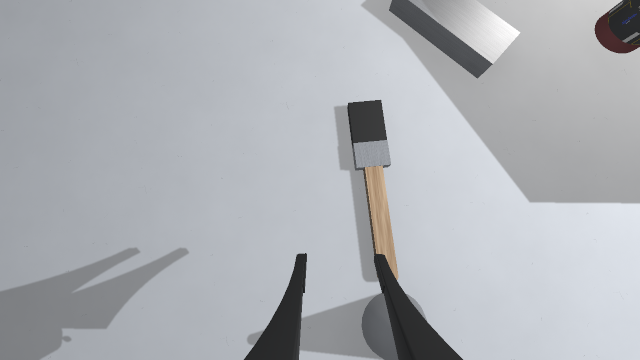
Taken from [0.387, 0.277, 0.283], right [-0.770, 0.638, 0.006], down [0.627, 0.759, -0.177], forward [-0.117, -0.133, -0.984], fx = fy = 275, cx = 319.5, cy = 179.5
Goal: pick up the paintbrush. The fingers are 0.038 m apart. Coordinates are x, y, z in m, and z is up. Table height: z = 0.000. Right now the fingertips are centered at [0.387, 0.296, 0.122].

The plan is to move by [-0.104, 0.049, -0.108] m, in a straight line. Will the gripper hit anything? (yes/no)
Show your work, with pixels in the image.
Path of the gripper's tip: [340, 256] to [446, 215]
Height above the table: 0.122 m to 0.015 m
Nothing is in the way.
Answer: no
